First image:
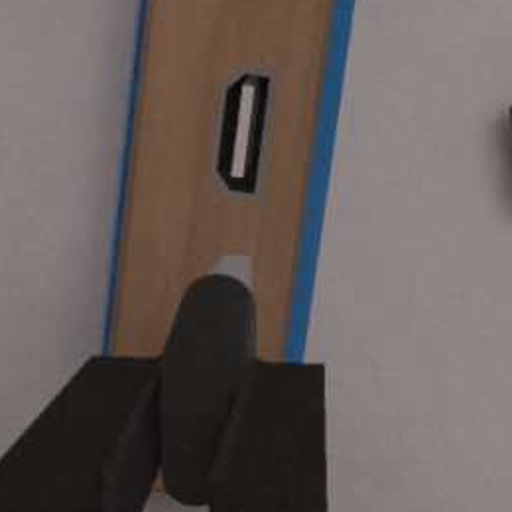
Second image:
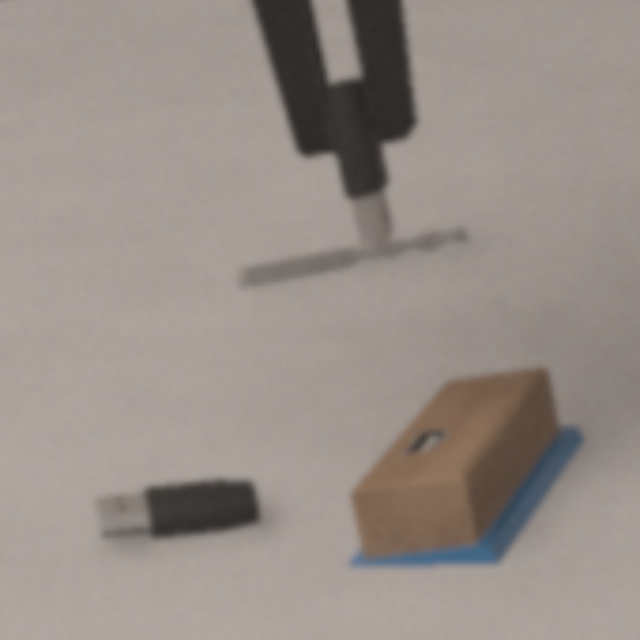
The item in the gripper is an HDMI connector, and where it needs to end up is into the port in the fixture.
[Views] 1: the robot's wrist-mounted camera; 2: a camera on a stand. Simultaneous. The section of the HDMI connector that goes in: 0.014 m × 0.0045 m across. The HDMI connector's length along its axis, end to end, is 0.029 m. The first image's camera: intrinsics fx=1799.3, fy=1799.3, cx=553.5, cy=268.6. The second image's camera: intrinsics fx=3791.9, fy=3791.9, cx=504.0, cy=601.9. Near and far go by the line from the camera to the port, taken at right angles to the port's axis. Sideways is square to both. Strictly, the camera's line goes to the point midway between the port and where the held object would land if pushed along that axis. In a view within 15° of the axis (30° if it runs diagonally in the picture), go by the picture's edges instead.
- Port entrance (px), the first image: (242,133)
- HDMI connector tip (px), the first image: (228,319)
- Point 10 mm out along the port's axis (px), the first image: (231,152)
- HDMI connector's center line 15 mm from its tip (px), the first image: (212,376)
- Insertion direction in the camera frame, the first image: [-0.05, -0.29, 0.96]
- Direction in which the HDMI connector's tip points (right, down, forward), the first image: [-0.07, -0.33, 0.94]
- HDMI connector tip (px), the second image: (379,239)
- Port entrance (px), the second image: (427,441)
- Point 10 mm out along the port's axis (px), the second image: (416,387)
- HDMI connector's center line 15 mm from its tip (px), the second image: (360,157)
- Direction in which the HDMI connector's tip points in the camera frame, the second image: [0.21, 0.95, 0.23]
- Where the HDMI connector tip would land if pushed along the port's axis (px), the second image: (418,428)
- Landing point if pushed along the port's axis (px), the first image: (265,226)
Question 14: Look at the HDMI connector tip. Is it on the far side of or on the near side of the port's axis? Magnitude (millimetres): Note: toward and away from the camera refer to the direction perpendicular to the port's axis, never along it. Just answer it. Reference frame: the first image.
9 mm to the far side
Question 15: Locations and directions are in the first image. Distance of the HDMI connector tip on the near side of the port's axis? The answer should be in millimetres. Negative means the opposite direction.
-9
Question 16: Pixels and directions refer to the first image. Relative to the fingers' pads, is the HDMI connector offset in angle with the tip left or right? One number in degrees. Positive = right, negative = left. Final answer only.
-1
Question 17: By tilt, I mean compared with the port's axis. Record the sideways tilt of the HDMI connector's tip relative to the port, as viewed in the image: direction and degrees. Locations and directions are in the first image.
Left, 2°
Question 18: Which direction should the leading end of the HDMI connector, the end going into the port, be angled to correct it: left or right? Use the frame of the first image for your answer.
right
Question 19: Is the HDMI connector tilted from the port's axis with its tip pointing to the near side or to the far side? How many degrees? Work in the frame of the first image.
2° to the near side
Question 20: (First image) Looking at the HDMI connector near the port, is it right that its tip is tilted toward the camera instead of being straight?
Yes
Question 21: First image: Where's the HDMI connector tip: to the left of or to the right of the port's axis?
Right
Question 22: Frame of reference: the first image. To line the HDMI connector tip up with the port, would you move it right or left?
Left
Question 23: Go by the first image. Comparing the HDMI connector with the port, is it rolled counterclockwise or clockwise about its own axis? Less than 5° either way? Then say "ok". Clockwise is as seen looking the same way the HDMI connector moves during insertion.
Counterclockwise
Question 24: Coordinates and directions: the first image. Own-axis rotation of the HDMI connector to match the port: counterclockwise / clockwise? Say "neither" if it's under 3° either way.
Clockwise
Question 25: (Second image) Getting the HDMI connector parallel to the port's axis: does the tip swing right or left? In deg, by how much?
1° left
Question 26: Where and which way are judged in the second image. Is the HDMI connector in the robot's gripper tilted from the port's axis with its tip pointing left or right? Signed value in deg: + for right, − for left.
1
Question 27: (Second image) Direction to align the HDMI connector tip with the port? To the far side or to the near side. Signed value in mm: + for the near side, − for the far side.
12
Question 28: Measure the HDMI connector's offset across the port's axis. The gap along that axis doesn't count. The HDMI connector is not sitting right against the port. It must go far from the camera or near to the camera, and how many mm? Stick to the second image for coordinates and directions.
Near to the camera, by 12 mm.
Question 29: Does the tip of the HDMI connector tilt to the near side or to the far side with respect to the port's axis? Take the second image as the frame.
Near side
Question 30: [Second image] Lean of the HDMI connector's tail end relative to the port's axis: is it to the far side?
Yes
